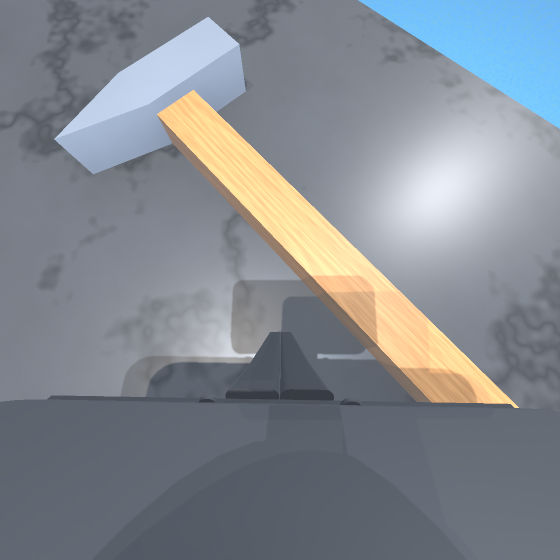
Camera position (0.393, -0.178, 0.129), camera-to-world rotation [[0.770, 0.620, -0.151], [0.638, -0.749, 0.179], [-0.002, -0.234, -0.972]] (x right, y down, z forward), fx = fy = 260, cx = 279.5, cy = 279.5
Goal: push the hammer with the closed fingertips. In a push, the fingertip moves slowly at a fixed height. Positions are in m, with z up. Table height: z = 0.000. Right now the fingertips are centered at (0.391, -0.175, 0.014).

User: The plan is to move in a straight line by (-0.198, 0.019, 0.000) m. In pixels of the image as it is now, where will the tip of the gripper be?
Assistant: (29, 77)

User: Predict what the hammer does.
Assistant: It slides, and turns clockwise by about 30° (seen from above).

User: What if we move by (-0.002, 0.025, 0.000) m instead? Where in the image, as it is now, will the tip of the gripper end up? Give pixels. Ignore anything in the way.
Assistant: (312, 287)

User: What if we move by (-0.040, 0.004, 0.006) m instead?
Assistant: (216, 267)
